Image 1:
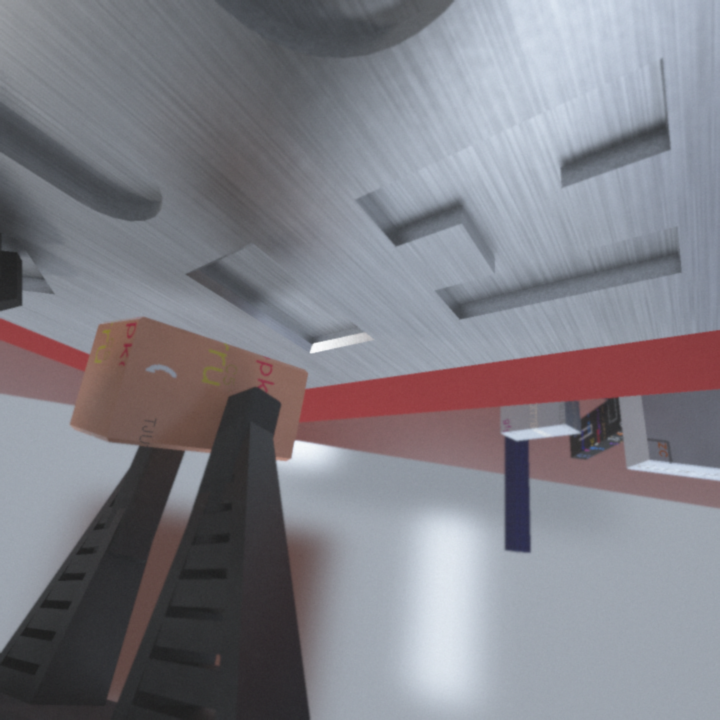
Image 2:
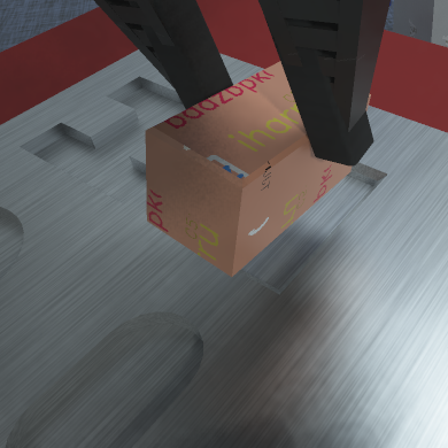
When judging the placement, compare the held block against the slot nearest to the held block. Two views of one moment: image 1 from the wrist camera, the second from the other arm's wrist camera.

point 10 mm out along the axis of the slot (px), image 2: (294, 177)
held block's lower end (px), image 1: (213, 347)
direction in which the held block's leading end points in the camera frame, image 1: [0.17, -0.97, 0.17]
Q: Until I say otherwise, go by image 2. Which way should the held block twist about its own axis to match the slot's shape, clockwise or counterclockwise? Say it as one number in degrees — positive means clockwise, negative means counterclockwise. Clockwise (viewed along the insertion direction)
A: +2
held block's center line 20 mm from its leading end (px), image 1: (191, 438)
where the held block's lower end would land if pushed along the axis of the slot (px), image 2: (269, 253)
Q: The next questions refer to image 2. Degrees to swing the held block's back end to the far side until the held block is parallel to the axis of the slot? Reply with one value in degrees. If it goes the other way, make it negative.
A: 0
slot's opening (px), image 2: (297, 208)
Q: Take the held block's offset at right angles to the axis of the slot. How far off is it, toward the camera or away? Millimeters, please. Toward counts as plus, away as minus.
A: +13 mm
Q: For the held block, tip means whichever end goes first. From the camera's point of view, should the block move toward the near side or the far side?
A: Toward the far side.
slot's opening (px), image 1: (287, 309)
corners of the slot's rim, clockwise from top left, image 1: (196, 276), (252, 250), (365, 337), (310, 349)
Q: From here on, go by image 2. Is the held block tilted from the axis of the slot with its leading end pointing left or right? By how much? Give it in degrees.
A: left, 13 degrees
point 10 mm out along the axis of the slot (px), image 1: (278, 344)
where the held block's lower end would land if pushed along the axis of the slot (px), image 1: (233, 281)
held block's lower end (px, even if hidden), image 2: (258, 196)
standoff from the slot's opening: 18 mm
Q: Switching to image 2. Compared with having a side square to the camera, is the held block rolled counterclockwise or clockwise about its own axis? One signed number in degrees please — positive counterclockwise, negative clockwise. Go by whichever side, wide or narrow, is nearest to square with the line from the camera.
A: -33
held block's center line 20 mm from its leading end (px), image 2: (270, 115)
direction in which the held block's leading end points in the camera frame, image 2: [-0.21, 0.76, 0.61]
